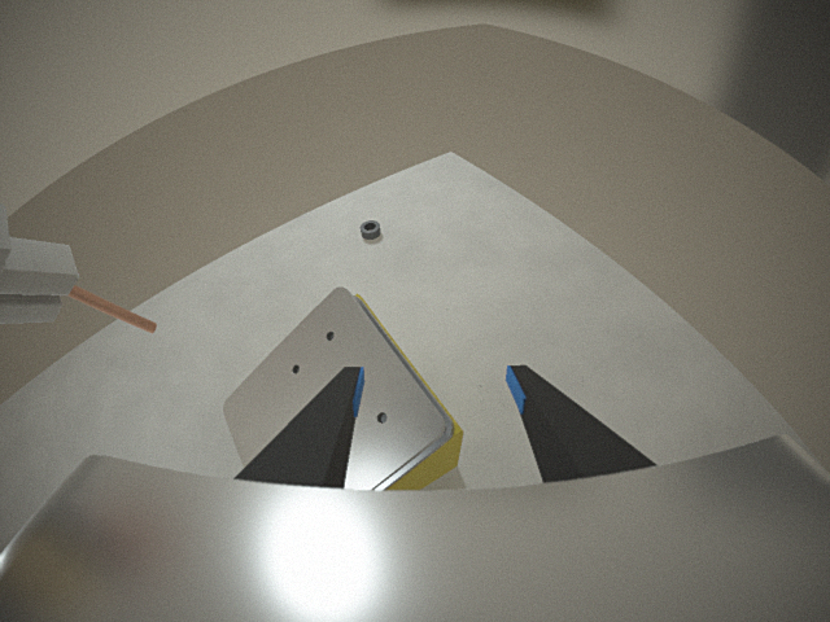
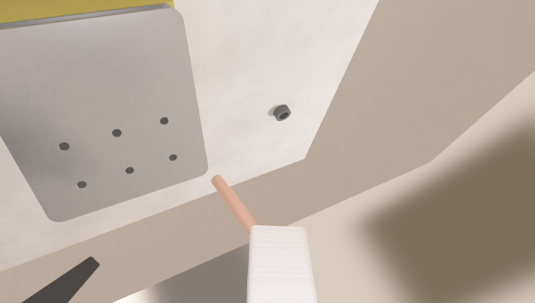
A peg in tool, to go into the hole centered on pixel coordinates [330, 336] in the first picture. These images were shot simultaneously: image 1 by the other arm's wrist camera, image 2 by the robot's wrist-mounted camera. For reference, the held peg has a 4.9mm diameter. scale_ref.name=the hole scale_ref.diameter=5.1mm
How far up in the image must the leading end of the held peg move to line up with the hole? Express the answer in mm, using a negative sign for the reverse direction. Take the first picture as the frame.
30.6
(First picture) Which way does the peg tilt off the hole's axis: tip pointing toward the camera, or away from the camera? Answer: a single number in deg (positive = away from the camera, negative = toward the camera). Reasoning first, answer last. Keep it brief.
Tip at [154, 328]
30 mm back along its center line: [93, 301]
If it were straight, that would be at [94, 302]
The difference has a component of 0.8 px away from the camera
At about 0.67 px/mm, that's 0.8 / 0.67 = 1.2 mm
Its tail end leans asin(1.2 / 30) = 2° that way, so its tip points toward the camera
Answer: -2
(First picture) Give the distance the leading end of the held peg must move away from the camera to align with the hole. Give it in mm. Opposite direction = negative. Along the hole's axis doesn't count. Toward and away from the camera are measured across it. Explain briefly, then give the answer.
The first picture: tip at [154, 328], hole at [330, 336]
The second picture: tip at [216, 179], hole at [173, 157]
Let g be the gap along the axis, d the offset away from the first picture's camera, and s the offset downward in the first picture
s ≈ 30.6 mm
In the first picture it looks 68.8 mm out along the axis: 0.66 g + 0.75 d - 0.08 s = 68.8
In the second picture it looks 11.4 mm across the axis (right is positive): 0.94 d - 0.34 s = 11.4
Solving: g = 81.6 mm, d = 23.2 mm
Answer: -23.2
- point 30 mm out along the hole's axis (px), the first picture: [292, 316]
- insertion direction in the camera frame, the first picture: [0.43, 0.35, 0.83]
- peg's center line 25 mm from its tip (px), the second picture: [243, 216]
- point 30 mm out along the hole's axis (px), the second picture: [186, 183]
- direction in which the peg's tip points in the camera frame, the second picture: [-0.50, -0.47, 0.73]
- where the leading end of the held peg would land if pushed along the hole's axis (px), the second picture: [167, 103]
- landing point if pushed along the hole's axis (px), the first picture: [280, 376]
